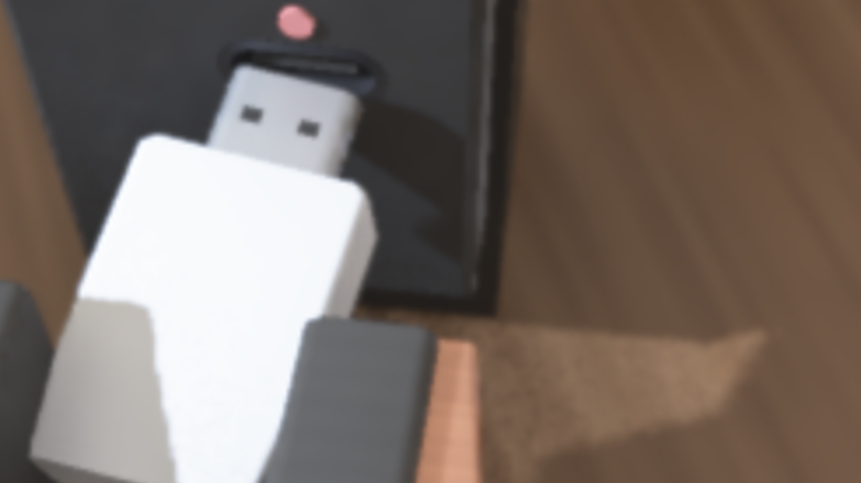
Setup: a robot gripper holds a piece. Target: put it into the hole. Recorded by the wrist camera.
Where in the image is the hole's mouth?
(302, 72)
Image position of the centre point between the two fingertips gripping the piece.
(187, 367)
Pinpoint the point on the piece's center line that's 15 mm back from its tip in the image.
(221, 299)
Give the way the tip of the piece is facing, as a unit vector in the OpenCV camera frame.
[0.25, -0.91, 0.34]
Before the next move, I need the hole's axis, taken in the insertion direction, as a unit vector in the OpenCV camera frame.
[0.06, -0.84, 0.55]
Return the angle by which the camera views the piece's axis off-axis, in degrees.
62.7
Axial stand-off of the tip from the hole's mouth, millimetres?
0.9 mm
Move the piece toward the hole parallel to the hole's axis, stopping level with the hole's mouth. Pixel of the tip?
(302, 76)
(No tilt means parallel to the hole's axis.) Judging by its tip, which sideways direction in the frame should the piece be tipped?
Left
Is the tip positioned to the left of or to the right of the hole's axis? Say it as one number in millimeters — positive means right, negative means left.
0.1
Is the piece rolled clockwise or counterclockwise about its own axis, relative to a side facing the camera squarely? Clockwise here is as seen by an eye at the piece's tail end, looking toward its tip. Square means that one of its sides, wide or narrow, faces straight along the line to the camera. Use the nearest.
counterclockwise
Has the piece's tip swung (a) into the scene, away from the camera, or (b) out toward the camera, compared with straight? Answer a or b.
b
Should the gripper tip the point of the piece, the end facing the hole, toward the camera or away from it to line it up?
Away from it
